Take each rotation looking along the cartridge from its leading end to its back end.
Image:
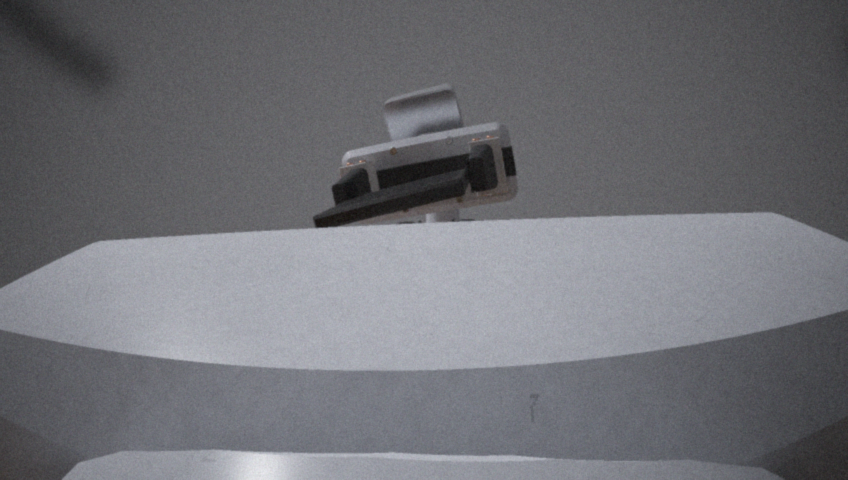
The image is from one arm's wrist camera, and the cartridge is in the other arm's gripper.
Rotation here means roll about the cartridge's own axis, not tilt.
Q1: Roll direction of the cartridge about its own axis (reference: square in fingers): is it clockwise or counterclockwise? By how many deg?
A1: counterclockwise, 4.0°
